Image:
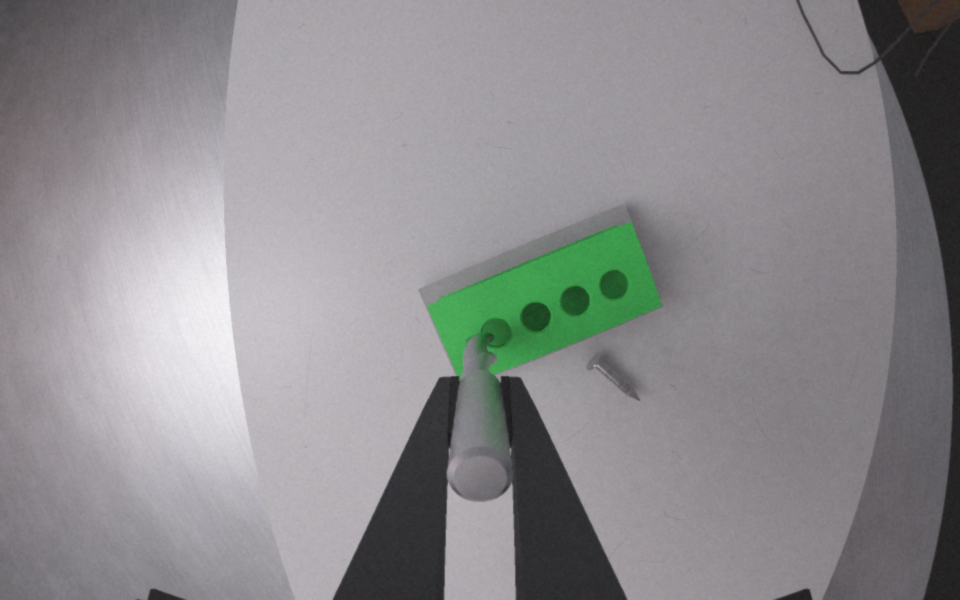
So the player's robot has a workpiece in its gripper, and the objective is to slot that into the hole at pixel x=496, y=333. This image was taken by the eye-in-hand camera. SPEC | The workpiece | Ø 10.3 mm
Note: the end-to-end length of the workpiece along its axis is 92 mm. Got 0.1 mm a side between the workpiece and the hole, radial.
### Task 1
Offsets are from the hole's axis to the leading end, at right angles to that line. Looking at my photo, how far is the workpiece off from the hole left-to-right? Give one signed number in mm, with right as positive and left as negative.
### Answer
-5.7 mm
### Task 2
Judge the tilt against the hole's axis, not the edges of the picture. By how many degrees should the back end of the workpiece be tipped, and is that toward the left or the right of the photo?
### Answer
4.9°, toward the left.
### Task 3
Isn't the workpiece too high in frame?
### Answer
No
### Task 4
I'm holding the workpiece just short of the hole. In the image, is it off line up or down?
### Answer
down
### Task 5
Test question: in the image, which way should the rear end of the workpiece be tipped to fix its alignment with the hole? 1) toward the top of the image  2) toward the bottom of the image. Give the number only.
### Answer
1
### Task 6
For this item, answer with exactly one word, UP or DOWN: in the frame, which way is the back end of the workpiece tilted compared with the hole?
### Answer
DOWN
